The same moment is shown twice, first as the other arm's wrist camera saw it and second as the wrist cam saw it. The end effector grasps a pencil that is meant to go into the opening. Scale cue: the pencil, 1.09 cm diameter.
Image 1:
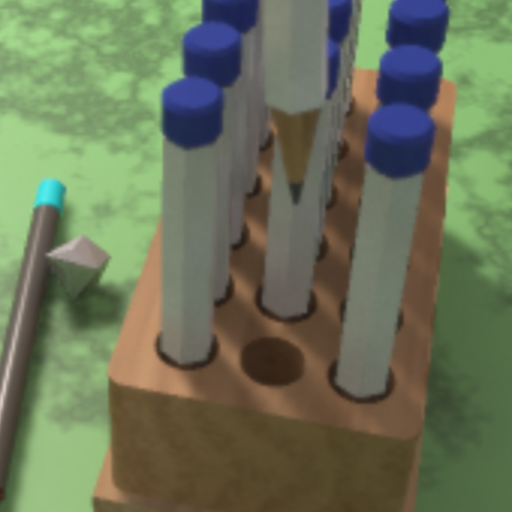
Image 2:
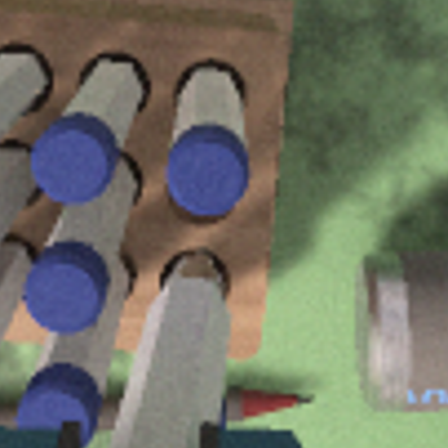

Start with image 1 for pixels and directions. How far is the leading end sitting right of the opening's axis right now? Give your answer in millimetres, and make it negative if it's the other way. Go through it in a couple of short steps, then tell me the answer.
Leading end at (295, 202), opening at (272, 361)
Gap along the axis ≈ 43.8 mm
Pushed straight in, it lands at (280, 364)
Its miss has a component of 8.0 px right
Scale that way ≈ 5.04 px/mm
Offset = 8.0 / 5.04 = 1.6 mm
So: 1.6
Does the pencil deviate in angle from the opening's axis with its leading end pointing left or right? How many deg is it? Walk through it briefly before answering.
Leading end at (295, 202)
30 mm back along its center line: (295, 59)
If it were straight, that would be at (308, 66)
The difference has a component of 13.7 px left
At about 6.2 px/mm, that's 13.7 / 6.2 = 2.2 mm
Its tail end leans asin(2.2 / 30) = 4° that way, so its leading end points right
So: Right, 4°
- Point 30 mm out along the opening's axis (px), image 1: (282, 254)
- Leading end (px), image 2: (203, 249)
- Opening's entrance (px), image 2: (202, 190)
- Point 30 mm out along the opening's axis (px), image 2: (200, 235)
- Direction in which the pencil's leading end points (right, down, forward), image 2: [0.07, -0.24, 0.97]
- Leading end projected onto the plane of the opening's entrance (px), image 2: (206, 182)
